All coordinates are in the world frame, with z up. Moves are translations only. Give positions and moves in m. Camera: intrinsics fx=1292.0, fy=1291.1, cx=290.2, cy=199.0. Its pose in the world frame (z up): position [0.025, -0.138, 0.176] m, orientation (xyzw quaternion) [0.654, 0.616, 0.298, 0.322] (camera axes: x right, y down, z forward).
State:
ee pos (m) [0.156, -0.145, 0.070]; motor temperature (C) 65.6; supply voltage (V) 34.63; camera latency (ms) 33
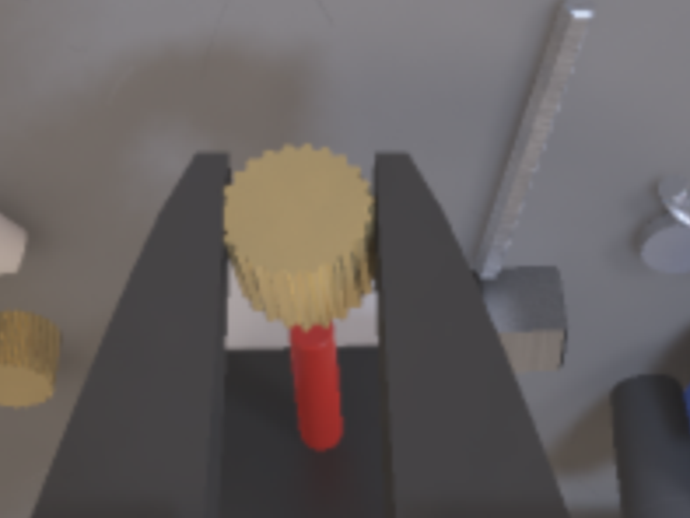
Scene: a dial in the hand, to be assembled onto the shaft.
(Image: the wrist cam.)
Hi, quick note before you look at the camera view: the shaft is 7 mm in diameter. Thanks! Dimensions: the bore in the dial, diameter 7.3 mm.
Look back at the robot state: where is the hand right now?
[0.156, -0.145, 0.070]
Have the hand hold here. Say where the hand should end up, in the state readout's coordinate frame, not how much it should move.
[0.156, -0.145, 0.070]
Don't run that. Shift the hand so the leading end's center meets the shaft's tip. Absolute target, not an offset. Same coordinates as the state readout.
[0.185, -0.146, 0.062]
